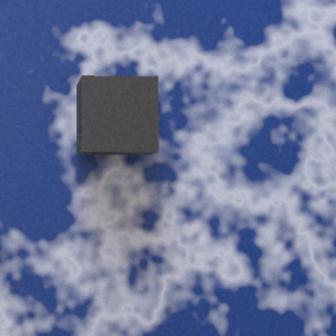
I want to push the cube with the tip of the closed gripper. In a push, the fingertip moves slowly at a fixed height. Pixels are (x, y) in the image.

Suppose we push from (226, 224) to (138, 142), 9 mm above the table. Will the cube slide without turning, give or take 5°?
Yes
